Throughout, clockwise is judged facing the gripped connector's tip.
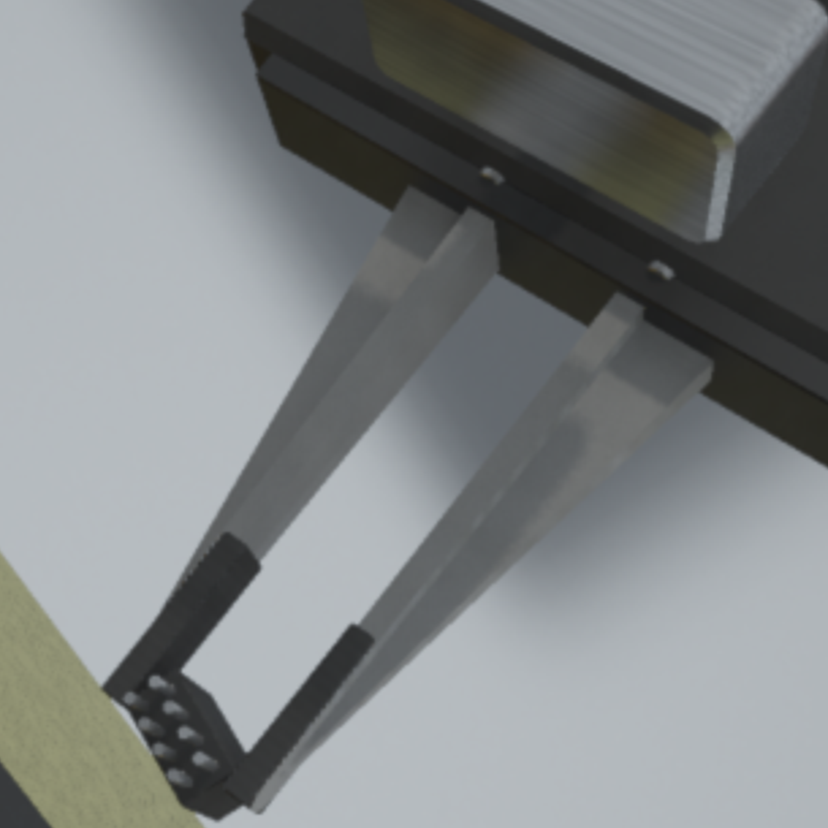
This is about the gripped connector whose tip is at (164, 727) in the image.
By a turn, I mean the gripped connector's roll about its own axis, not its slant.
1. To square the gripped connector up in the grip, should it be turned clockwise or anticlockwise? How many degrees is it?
20° anticlockwise
